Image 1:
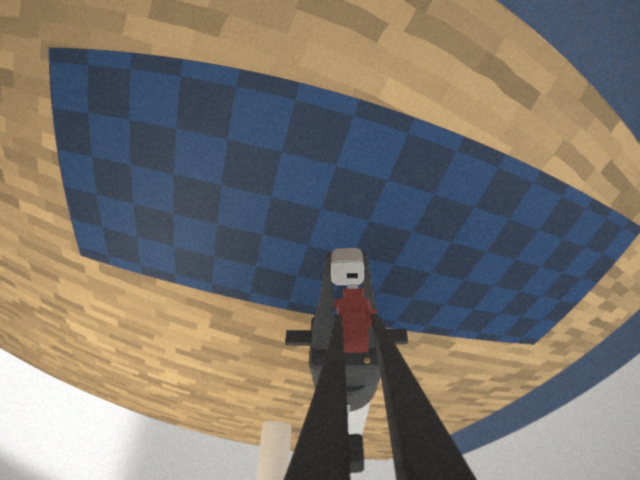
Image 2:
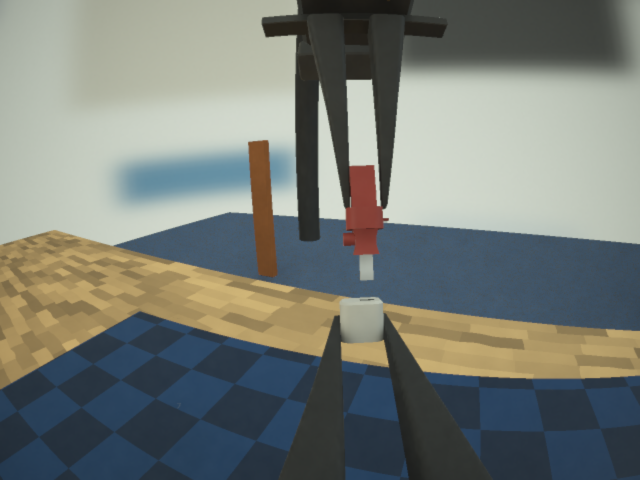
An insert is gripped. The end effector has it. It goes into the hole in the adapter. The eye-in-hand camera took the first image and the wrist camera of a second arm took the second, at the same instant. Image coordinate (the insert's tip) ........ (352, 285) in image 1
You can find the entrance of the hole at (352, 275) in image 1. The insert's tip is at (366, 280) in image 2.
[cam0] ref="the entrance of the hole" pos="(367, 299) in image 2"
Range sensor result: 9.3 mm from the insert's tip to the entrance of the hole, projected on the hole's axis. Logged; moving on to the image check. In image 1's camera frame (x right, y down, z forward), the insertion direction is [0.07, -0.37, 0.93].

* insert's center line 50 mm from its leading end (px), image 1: (355, 342)
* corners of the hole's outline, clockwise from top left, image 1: (346, 273), (357, 272), (357, 278), (346, 278)
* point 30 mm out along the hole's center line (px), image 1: (354, 303)
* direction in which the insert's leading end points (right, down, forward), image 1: [0.07, -0.37, 0.93]
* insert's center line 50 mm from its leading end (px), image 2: (361, 171)
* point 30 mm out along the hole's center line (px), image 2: (364, 234)
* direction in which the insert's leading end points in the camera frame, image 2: [0.04, 1.00, -0.07]
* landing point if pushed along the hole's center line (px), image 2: (367, 300)
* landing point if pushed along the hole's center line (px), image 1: (352, 278)
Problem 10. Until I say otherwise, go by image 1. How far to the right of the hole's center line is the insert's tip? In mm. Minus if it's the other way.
-0.1
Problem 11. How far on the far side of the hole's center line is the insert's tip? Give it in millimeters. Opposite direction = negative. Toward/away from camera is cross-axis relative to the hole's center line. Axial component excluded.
1.5
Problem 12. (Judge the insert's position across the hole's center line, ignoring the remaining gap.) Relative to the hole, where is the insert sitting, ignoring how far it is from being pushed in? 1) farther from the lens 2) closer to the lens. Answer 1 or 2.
1
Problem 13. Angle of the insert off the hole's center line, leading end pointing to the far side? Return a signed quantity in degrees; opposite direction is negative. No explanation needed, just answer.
0
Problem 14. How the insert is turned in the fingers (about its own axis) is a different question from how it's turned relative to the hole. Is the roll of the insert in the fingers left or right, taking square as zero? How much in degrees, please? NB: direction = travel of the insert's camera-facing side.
Hard to tell from this view: probably between 7 deg left and 21 deg right. I'd look again from closer, or from another side.
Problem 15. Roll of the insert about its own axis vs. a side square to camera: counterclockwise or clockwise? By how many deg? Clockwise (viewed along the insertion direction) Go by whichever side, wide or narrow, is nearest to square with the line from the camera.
Unclear from this view: probably between 28 deg clockwise and 0 deg. A closer look or another angle would help.
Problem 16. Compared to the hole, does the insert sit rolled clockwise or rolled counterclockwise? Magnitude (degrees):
Can't tell exactly from this view: probably between 12 deg clockwise and 16 deg counterclockwise. I'd look again from closer, or from another side.
